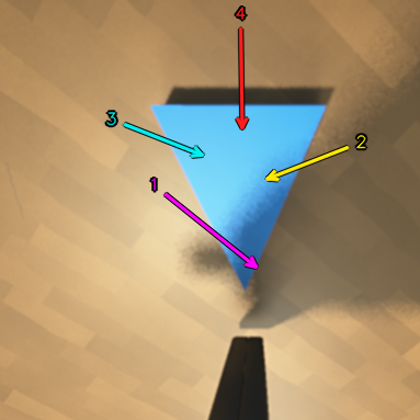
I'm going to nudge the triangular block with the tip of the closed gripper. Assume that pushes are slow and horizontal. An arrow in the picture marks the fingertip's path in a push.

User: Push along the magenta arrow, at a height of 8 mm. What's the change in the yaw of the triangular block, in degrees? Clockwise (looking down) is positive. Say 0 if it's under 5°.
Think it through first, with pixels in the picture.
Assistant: The push goes from [165, 194] to [255, 266].
In the picture, it goes mostly right.
The center of mass is at [242, 173].
The push's line passes below the center of mass.
Pushing right, below the center of mass, turns it counterclockwise.
Answer: -17
